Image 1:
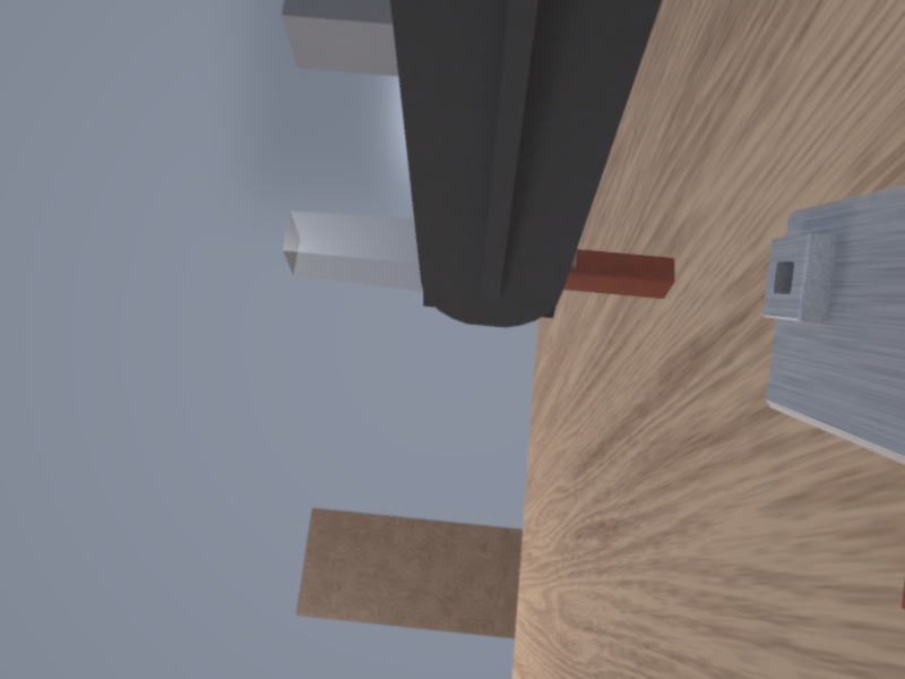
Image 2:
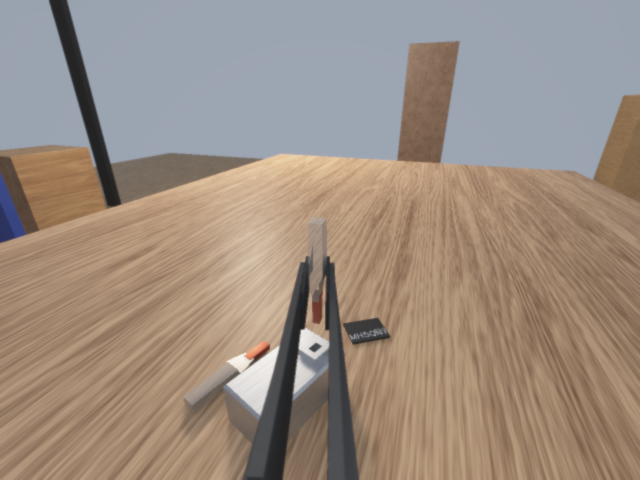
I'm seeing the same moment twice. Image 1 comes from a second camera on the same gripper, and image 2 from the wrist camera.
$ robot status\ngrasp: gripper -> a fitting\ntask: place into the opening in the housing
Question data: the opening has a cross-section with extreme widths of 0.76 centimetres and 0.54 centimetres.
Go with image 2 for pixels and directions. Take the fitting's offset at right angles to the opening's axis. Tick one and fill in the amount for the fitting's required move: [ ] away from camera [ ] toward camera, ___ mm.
Toward camera, 4.3 mm
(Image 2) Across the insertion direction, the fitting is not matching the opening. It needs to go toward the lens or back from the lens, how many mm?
Toward the lens, 4.3 mm.
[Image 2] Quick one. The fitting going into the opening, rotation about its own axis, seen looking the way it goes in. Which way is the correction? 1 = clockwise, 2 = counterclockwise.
1
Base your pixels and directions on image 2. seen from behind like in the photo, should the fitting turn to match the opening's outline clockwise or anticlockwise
clockwise
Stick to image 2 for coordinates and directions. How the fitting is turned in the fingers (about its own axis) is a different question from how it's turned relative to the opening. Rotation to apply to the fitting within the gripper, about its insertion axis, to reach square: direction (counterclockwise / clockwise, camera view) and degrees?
counterclockwise, 13°
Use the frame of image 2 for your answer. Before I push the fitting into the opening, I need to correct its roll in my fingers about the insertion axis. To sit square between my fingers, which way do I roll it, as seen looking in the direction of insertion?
Counterclockwise
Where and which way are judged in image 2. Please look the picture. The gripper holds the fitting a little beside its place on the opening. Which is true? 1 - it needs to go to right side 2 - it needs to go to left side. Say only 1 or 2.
2
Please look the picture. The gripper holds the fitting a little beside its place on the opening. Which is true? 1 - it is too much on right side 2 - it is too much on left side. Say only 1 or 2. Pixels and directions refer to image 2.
1
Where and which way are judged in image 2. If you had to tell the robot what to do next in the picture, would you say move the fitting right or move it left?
I'd say move it left.
